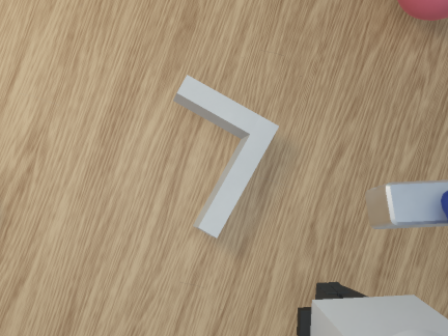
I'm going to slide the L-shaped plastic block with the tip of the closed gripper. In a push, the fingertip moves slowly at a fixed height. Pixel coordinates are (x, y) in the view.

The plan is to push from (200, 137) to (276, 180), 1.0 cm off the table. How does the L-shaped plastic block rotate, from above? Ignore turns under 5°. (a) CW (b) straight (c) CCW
b

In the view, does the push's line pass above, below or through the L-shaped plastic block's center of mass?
Through it

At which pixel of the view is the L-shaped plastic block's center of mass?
(226, 149)

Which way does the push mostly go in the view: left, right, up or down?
right
